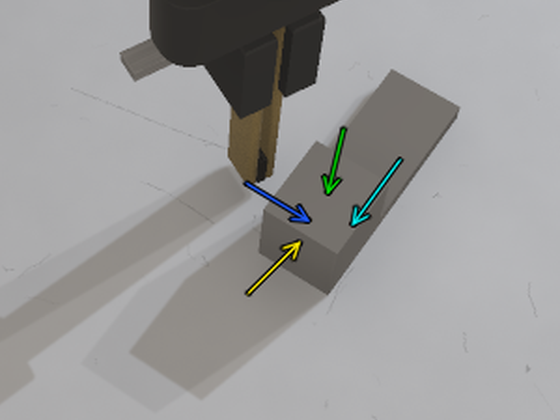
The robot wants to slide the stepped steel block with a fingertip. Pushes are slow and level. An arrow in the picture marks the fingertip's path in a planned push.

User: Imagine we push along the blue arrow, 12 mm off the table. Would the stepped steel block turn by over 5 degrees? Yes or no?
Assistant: Yes
